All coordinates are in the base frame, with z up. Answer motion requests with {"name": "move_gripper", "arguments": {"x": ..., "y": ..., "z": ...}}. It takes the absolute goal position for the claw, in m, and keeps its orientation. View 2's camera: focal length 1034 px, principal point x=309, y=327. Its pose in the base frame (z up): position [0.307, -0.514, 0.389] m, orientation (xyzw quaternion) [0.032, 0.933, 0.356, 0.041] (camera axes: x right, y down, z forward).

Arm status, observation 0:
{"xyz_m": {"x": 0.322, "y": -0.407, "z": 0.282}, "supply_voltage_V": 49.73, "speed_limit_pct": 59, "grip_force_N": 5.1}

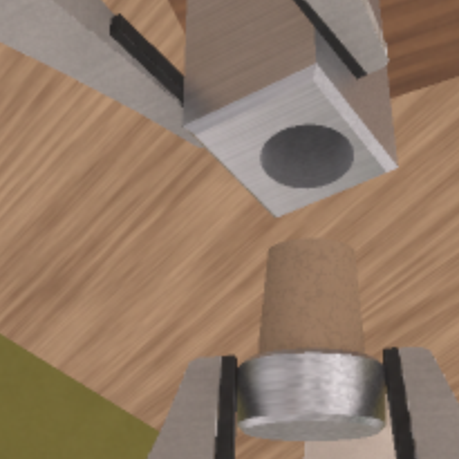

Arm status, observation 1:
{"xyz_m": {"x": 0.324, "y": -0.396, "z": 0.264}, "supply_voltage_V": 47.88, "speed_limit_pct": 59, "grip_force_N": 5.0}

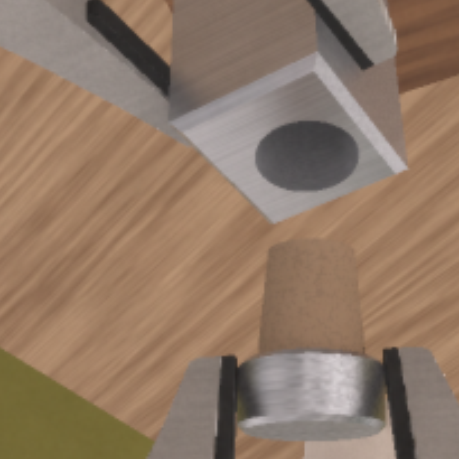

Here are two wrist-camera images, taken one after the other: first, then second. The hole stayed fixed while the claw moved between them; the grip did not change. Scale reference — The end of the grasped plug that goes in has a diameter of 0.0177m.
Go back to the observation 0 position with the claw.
{"name": "move_gripper", "arguments": {"x": 0.322, "y": -0.407, "z": 0.282}}
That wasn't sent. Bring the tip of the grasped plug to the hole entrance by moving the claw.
{"name": "move_gripper", "arguments": {"x": 0.325, "y": -0.405, "z": 0.249}}
